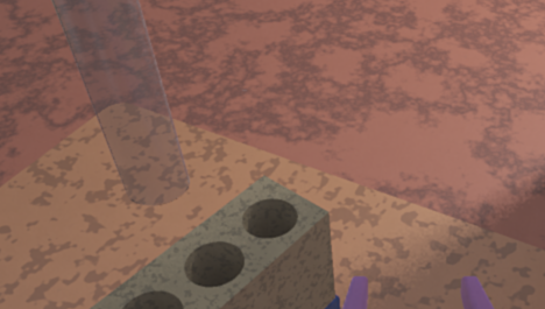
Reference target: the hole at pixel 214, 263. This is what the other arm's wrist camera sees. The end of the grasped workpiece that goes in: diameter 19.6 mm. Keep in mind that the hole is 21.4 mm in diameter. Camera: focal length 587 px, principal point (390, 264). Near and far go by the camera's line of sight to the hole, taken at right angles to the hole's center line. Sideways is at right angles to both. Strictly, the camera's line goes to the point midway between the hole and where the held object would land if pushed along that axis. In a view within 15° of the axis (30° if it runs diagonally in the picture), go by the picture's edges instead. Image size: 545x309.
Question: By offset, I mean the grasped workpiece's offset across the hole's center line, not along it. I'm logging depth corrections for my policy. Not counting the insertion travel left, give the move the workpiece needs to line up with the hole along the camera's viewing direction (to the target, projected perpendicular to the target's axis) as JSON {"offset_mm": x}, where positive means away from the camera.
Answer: {"offset_mm": -8}
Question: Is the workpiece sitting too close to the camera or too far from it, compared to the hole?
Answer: Too far
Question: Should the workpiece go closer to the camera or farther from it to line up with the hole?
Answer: Closer
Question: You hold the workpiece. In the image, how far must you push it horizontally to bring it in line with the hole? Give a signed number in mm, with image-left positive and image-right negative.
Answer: -9 mm
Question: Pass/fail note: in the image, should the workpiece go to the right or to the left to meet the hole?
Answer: To the right
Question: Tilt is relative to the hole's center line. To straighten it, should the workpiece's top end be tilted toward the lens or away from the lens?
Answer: Toward the lens, 5 degrees.
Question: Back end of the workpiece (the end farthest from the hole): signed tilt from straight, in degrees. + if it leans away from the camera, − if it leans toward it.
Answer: 5°
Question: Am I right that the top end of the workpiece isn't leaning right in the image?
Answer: No
